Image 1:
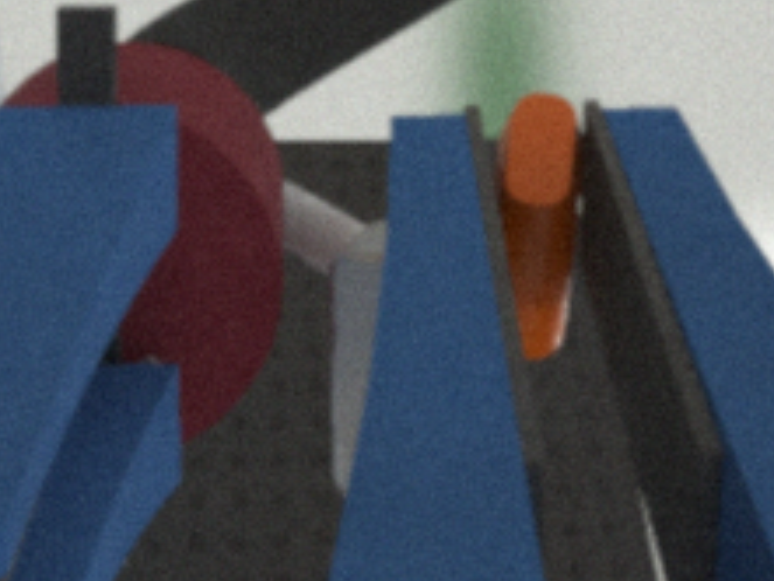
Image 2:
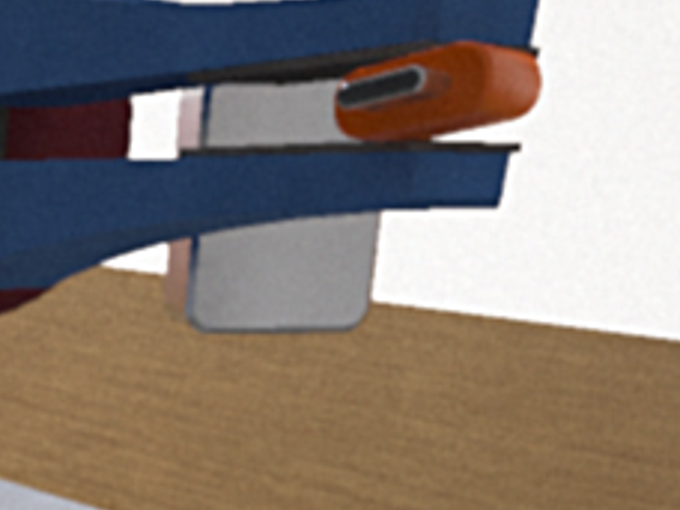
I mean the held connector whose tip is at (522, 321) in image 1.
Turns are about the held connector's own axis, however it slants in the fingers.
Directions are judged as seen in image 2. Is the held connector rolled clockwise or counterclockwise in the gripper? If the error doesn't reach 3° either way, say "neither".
counterclockwise
